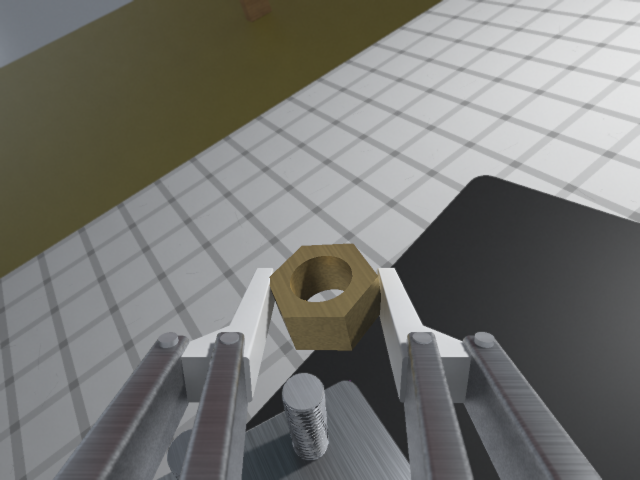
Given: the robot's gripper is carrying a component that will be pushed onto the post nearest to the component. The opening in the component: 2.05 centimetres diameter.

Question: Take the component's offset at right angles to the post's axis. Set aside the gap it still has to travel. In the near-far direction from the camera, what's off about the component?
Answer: It's too near the camera.
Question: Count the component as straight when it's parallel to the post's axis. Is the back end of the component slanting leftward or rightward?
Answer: It slants leftward.
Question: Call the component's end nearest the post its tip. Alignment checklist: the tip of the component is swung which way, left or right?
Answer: right
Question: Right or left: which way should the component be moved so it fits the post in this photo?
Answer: left
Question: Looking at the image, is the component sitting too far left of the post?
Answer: No
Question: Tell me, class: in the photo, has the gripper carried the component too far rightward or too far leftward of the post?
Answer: It has carried it too far rightward.
